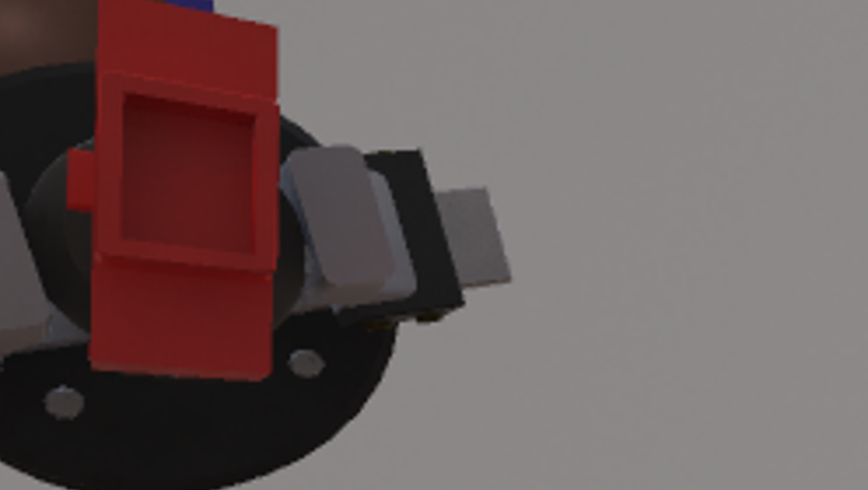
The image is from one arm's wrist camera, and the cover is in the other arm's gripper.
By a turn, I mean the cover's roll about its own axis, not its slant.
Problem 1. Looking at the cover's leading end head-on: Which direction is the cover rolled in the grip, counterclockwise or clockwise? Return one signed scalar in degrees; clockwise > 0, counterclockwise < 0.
16.2
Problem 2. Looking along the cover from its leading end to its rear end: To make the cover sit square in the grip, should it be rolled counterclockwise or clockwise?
counterclockwise
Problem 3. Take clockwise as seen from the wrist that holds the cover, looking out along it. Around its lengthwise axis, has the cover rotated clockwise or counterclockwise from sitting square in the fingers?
counterclockwise
